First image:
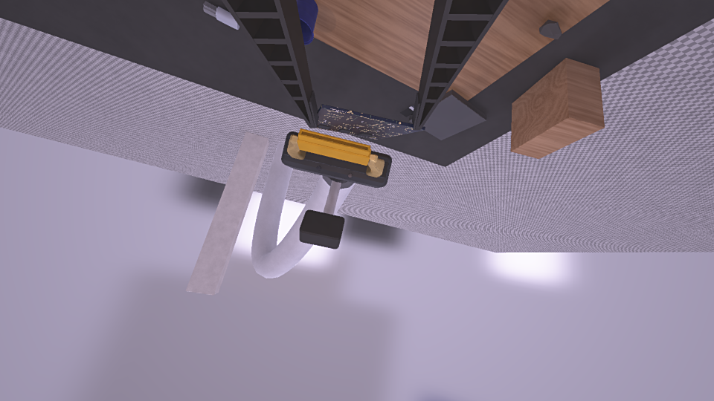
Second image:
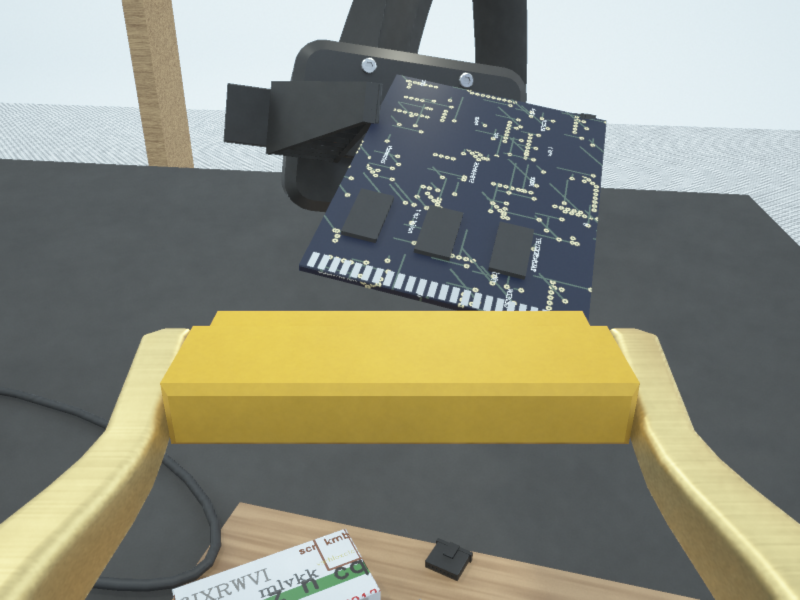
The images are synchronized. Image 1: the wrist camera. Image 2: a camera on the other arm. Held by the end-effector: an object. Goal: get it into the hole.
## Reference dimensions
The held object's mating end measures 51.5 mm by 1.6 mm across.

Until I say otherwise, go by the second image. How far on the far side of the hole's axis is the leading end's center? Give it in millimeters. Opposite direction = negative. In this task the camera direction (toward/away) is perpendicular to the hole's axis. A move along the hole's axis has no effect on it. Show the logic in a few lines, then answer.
The second image: leading end at (438, 303), hole at (400, 327)
The first image: leading end at (345, 132), hole at (335, 140)
Let g be the gap along the axis, d the offset away from the second image's camera, and s the offset to the right in the second image
s ≈ 6.6 mm
In the second image it looks 4.2 mm out along the axis: 0.48 g - 0.88 d + 0.06 s = 4.2
In the first image it looks 6.0 mm out along the axis: 0.47 g + 0.85 d - 0.23 s = 6.0
Solving: g = 12.0 mm, d = 2.2 mm
Answer: 2.2

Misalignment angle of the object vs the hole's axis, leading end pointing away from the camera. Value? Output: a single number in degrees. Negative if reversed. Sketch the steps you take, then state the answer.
Leading end at (438, 303)
50 mm back along its center line: (486, 143)
If it were straight, that would be at (428, 211)
The difference has a component of 70.1 px toward the camera
At about 4.21 px/mm, that's 70.1 / 4.21 = 16.7 mm
Its tail end leans asin(16.7 / 50) = 20° that way, so its leading end points away from the camera
Answer: 20

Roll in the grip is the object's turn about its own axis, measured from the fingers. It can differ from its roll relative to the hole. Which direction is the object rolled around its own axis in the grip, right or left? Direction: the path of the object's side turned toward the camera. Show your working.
Across its leading end, its midline runs from (301, 269) to (582, 340)
Square in the fingers, that would run from (302, 256) to (575, 350)
So it's rolled about 7° left
Answer: Left

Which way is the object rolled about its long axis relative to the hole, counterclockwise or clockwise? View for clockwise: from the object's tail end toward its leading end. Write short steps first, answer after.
Across its leading end, its midline runs from (301, 269) to (582, 340)
Matched to the hole, that would run from (303, 282) to (586, 326)
So it's rolled about 8° counterclockwise
Answer: Counterclockwise

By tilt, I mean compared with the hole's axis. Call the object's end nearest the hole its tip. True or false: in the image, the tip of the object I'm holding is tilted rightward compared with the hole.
False

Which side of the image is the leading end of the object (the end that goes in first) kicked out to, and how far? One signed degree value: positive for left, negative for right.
16°
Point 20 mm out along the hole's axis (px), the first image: (335, 126)
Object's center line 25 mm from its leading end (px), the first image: (353, 128)
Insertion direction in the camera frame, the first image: [-0.14, 0.26, 0.96]
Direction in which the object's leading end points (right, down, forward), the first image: [-0.30, -0.16, 0.94]
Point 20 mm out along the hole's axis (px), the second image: (400, 275)
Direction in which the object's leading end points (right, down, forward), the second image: [-0.25, 0.71, -0.66]
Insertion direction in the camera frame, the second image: [0.00, 0.44, -0.90]
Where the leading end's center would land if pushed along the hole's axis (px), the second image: (442, 337)
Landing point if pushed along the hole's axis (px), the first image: (344, 140)
